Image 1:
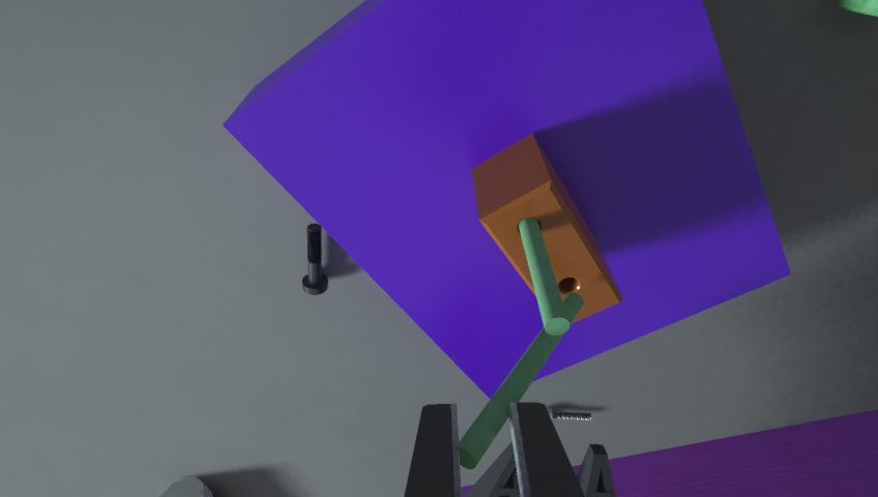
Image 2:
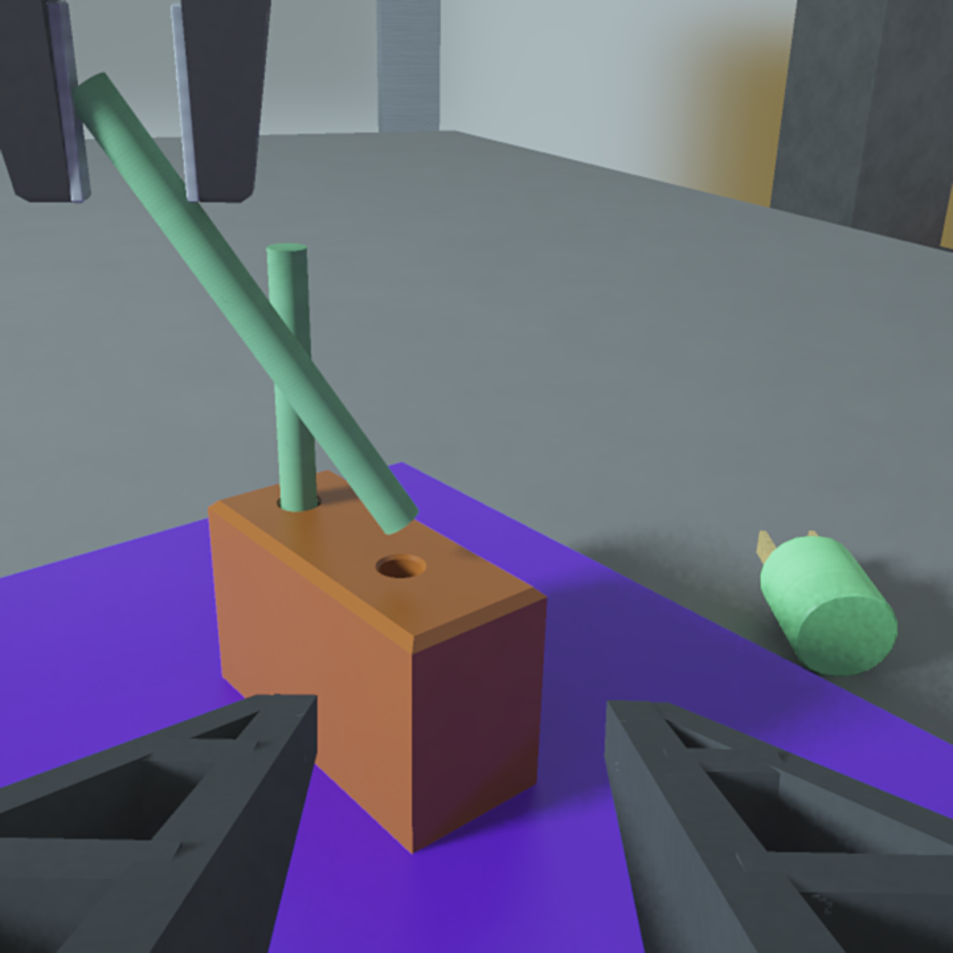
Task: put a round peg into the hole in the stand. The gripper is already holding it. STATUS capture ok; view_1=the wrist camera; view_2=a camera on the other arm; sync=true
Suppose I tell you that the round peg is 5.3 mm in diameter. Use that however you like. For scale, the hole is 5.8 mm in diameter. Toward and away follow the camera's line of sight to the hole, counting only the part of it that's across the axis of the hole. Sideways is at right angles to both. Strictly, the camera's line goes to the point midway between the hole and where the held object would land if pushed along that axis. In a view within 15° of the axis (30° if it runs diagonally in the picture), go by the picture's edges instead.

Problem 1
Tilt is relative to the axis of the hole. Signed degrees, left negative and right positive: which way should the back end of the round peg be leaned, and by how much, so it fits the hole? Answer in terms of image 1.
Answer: +28°

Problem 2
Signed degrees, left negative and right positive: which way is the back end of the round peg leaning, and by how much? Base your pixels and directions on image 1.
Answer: -28°

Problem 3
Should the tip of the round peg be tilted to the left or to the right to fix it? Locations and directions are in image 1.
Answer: The tip should be tilted to the left.

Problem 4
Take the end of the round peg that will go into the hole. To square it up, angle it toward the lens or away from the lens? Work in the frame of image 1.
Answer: Toward the lens
